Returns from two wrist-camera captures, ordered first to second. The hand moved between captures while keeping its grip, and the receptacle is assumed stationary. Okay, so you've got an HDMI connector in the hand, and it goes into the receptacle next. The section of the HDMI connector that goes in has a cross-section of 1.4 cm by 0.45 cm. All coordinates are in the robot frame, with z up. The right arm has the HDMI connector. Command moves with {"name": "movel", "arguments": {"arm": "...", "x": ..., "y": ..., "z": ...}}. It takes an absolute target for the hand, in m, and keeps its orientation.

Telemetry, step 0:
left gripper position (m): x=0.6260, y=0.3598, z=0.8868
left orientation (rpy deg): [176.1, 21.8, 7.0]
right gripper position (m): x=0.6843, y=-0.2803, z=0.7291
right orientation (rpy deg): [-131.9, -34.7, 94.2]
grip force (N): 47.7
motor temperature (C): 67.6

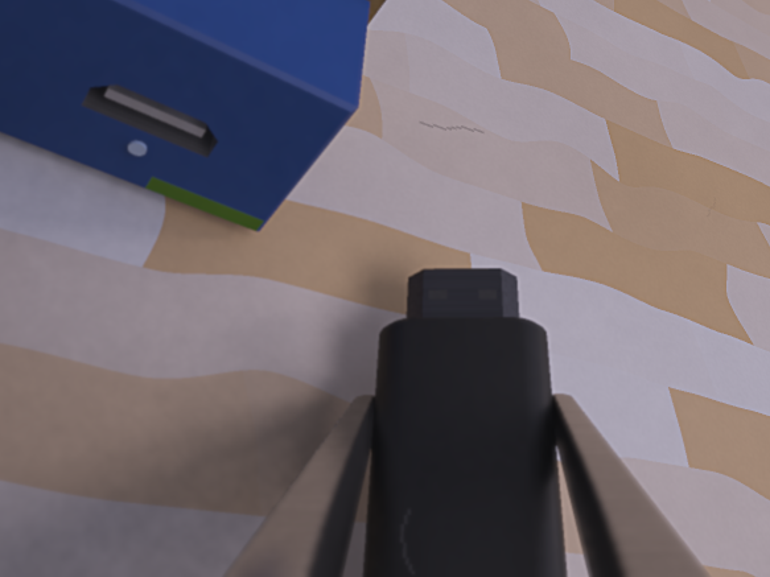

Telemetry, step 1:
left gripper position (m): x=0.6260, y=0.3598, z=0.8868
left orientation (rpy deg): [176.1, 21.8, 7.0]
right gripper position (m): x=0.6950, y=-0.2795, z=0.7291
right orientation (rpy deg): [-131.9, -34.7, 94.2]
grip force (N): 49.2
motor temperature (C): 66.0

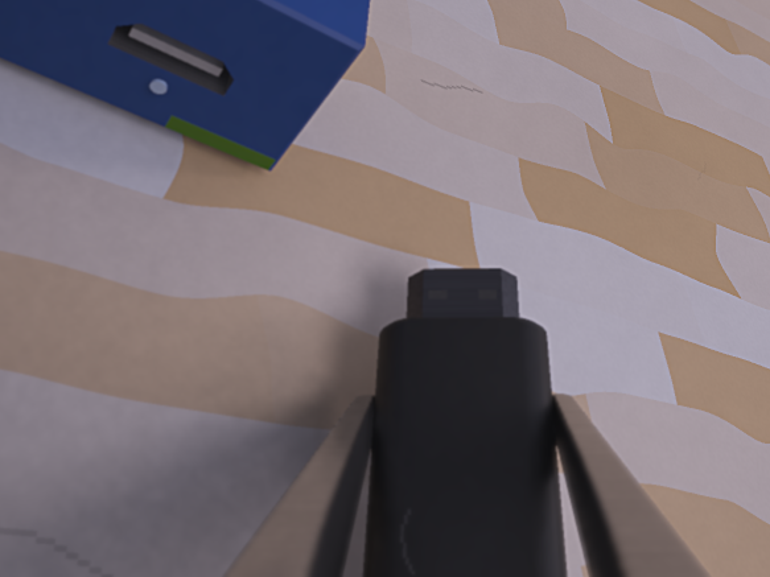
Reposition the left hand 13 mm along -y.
{"name": "movel", "arguments": {"arm": "left", "x": 0.6260, "y": 0.3468, "z": 0.8868}}
